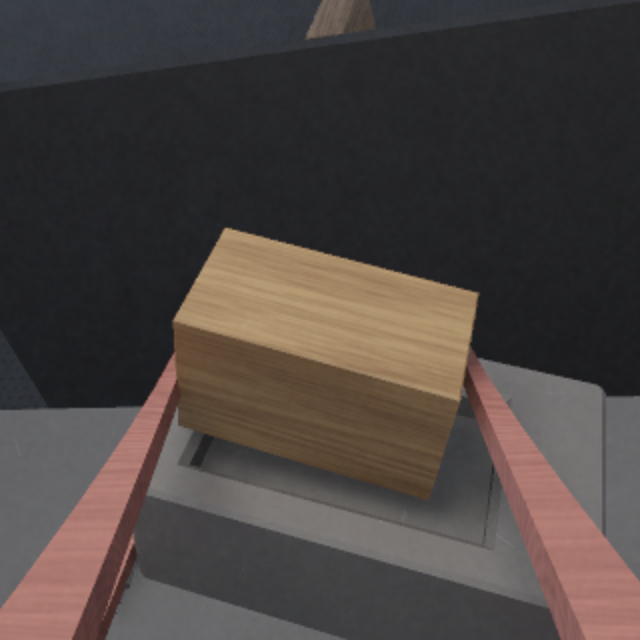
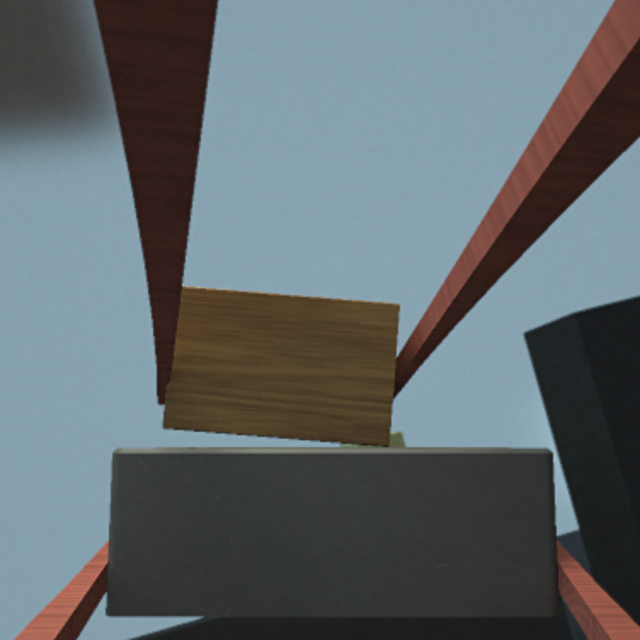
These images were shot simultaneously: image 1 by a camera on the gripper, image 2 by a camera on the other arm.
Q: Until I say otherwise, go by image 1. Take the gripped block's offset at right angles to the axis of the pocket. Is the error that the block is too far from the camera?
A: Yes

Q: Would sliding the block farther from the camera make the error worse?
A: Yes

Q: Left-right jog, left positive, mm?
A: -7 mm

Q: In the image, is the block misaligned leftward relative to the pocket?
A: Yes

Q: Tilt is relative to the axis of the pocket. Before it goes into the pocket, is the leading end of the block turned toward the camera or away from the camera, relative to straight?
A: away

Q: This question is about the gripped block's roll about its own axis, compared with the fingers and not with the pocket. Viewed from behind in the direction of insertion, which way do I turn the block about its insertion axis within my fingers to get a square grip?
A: Anticlockwise

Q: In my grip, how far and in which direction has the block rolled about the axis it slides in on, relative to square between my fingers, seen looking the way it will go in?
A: 16° clockwise

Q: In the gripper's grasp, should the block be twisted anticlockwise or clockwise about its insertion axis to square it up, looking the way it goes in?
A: Anticlockwise

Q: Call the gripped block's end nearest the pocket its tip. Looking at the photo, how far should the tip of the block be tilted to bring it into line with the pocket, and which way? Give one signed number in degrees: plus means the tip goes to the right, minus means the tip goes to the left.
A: 4°
